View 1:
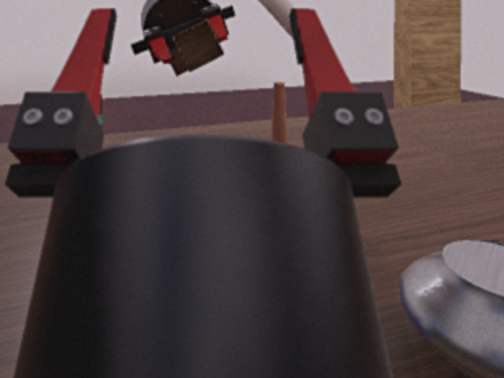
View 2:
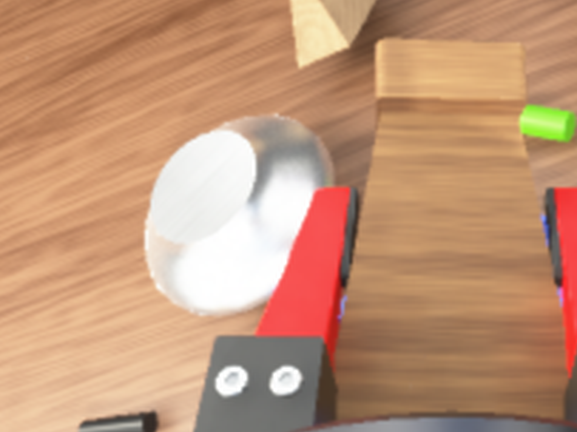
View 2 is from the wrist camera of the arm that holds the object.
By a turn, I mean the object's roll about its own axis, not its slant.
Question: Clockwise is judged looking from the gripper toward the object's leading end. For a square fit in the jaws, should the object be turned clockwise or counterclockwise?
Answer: counterclockwise
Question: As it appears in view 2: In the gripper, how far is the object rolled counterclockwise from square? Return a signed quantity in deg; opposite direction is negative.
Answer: -5
